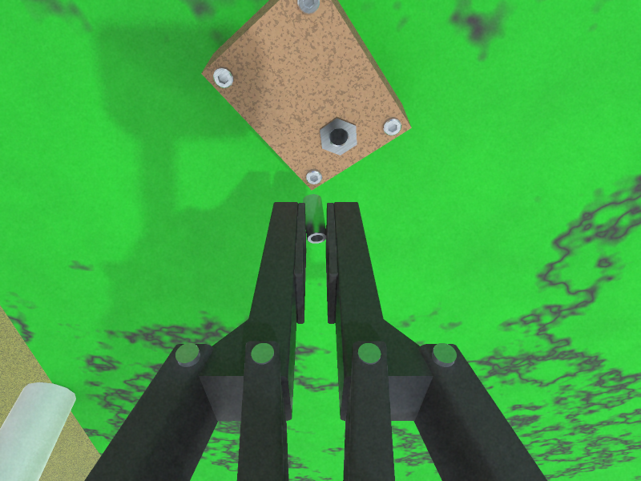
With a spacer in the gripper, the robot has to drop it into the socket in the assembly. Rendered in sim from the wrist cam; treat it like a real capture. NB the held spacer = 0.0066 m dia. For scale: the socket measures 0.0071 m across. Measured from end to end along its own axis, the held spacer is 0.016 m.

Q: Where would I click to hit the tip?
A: [312, 200]
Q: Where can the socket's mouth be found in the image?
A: [338, 137]
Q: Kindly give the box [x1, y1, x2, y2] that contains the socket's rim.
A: [329, 128, 347, 145]
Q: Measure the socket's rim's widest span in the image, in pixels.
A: 19
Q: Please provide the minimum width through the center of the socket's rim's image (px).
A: 17
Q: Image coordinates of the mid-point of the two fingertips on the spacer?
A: [316, 227]
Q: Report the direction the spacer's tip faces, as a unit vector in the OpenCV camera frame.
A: [-0.11, -0.84, 0.53]
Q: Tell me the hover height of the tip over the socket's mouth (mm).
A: 28.1
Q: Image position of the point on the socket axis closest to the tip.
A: [342, 179]
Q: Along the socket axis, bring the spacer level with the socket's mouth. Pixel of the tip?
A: [312, 157]
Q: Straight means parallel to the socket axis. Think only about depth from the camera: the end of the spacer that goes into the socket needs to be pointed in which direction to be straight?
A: Away from the camera
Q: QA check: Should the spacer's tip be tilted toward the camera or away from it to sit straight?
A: The tip should be tilted 14.8° away from the camera.
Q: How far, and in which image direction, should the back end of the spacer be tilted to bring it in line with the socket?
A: 5.3° to the left
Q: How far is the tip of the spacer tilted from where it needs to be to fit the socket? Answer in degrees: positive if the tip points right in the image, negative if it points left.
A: -5.3°
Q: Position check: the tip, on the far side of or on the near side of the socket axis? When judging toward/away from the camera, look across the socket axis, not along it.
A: Far side
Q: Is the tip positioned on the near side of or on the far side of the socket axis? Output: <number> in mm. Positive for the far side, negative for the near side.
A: +8.3
